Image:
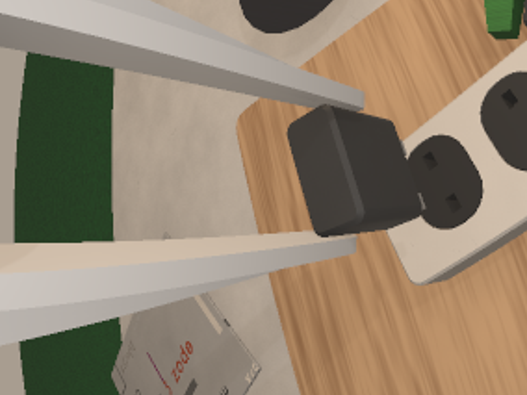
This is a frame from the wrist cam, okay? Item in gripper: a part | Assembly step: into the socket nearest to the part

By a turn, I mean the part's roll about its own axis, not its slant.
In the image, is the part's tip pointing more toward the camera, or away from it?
away
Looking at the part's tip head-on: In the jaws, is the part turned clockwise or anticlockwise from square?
clockwise
